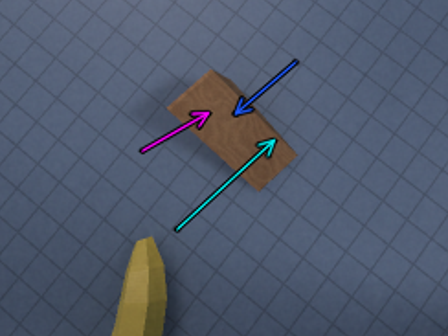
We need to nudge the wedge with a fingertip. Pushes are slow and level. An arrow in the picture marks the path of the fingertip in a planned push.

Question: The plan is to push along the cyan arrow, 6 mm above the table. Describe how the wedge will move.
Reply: It slides, and turns counterclockwise by about 50° (seen from above).
